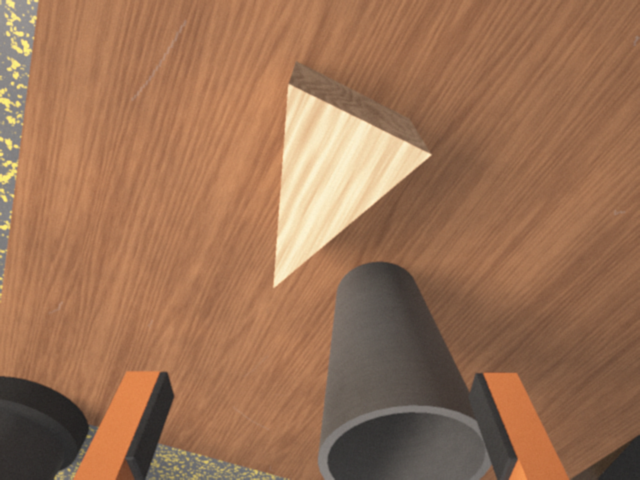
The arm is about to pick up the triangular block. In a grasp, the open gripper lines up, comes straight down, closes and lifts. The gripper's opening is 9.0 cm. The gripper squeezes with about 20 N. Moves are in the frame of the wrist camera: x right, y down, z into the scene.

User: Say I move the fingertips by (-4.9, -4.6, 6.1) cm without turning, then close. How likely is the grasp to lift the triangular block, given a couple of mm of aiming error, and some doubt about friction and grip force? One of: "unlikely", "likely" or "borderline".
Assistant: unlikely

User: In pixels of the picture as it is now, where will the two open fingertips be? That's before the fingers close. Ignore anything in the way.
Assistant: (111, 234) and (313, 234)

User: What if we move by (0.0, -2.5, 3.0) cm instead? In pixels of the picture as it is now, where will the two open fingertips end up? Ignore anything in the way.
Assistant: (200, 289) and (441, 290)

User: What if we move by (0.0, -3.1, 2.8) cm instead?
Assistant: (199, 273) and (443, 273)

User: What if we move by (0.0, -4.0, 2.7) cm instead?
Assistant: (198, 248) and (444, 248)

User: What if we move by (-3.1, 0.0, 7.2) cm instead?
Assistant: (160, 331) and (350, 331)
